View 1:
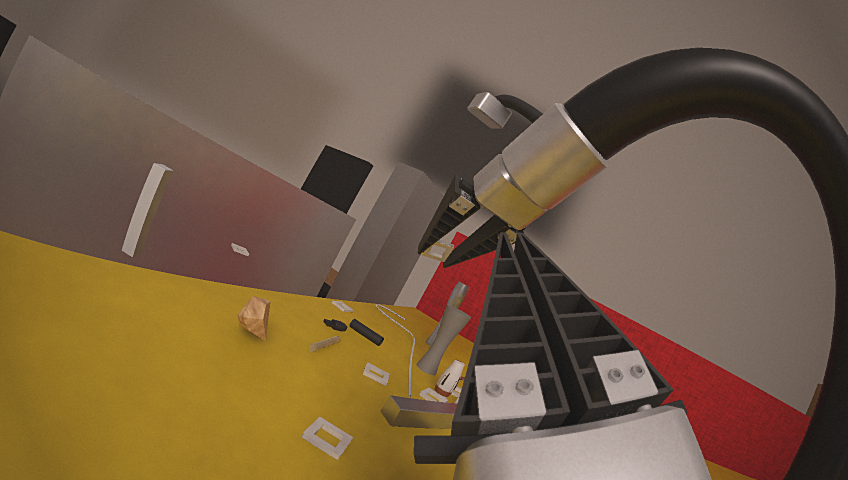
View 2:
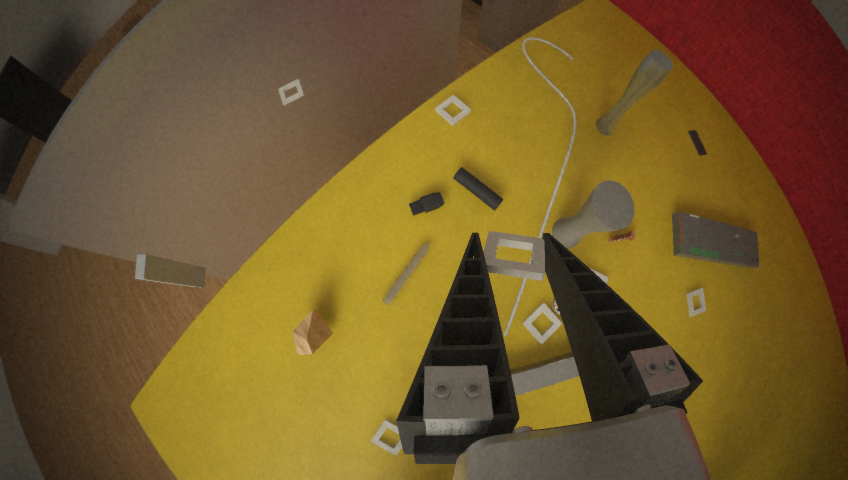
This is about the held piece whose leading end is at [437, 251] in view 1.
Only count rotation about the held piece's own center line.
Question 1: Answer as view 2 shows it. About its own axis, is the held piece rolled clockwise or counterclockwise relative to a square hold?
Clockwise
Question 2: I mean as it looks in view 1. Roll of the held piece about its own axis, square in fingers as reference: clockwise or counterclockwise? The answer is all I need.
Counterclockwise
